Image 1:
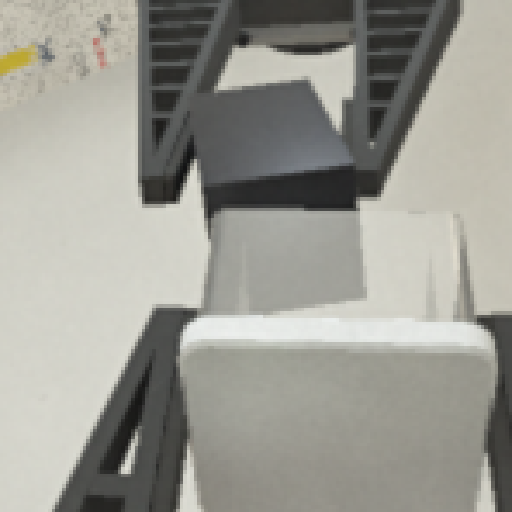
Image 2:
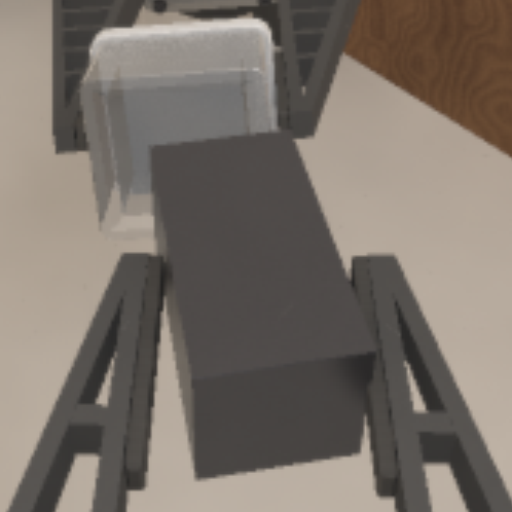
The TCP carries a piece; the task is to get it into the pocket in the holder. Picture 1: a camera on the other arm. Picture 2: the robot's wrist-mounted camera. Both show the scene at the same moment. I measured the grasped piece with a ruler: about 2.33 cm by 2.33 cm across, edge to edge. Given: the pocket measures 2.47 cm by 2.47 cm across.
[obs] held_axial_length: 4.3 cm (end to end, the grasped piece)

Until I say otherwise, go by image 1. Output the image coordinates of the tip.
(286, 244)

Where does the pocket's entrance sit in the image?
(336, 296)

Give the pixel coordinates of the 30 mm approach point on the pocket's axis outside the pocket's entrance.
(337, 163)

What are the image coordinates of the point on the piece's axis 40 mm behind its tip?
(256, 149)

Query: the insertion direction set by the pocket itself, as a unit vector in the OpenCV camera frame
[-0.07, 0.58, -0.81]

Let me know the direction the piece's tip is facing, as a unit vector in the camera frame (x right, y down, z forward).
[0.11, 0.32, -0.94]

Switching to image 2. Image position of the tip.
(220, 189)

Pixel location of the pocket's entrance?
(179, 158)

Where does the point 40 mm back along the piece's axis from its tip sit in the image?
(275, 396)

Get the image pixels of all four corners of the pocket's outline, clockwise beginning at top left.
(104, 101), (242, 91), (252, 214), (121, 221)

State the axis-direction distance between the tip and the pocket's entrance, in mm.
11.2 mm

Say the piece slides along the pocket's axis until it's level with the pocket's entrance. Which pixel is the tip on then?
(222, 159)

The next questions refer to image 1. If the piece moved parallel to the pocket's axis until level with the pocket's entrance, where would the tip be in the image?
(282, 298)

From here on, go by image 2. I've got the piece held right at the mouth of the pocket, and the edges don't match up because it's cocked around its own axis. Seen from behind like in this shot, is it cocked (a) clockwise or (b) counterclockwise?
a

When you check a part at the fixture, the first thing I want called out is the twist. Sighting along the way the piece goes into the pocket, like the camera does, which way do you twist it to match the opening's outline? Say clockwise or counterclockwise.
counterclockwise

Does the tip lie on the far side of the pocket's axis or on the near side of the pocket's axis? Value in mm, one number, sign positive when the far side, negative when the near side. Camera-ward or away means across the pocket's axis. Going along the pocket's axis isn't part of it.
-0.8

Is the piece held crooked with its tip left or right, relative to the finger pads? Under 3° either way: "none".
Left

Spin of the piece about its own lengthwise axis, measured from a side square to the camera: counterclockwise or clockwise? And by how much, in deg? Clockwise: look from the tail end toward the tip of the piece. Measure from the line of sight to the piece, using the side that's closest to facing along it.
Clockwise, 11°

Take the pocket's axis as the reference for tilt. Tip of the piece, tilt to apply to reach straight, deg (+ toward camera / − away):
-14°

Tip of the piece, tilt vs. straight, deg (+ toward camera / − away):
14°

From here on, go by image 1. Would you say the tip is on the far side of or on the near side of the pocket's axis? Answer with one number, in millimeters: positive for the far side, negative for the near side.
0.9

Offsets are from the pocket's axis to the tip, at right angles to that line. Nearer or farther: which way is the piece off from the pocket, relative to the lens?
Farther

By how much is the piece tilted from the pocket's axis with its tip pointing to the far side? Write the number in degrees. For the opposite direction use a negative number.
-17

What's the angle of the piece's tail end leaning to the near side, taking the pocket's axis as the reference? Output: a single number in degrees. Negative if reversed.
-17
